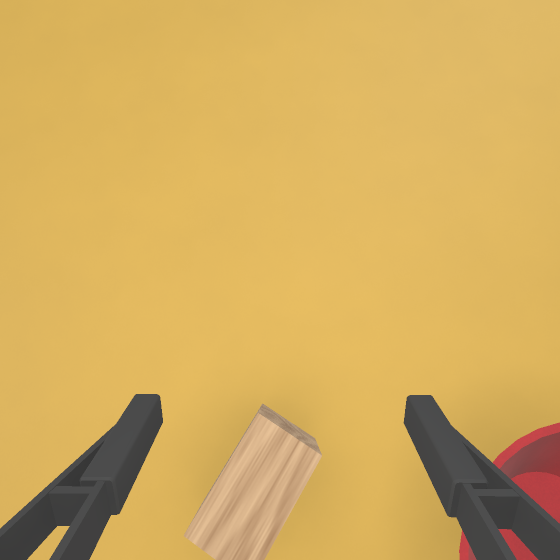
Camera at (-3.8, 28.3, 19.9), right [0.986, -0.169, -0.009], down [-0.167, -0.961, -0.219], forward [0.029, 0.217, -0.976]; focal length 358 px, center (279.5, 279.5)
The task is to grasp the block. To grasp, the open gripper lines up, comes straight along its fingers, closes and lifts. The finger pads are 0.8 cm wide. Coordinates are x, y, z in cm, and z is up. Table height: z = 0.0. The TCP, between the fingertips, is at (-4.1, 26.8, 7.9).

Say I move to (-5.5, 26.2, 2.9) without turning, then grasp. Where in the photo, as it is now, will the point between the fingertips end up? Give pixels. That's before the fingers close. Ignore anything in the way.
(253, 415)

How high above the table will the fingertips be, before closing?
2.9 cm

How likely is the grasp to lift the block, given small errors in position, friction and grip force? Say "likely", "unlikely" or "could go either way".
unlikely

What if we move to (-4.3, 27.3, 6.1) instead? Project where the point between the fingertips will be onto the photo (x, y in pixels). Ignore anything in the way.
(274, 390)

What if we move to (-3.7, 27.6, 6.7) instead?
(289, 381)

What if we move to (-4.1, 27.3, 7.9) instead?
(280, 394)

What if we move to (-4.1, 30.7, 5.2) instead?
(267, 303)
